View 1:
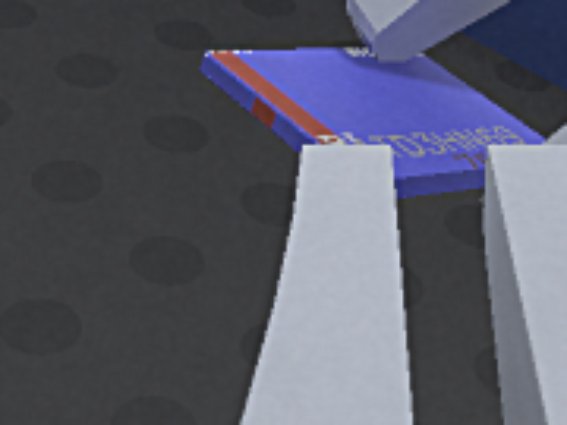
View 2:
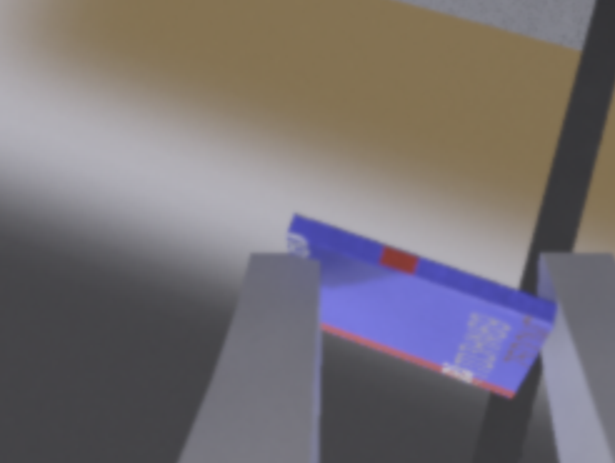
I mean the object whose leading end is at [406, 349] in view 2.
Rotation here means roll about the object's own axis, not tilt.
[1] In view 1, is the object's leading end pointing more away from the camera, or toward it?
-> toward

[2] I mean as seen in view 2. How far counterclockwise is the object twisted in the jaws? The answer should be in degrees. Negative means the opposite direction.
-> -19
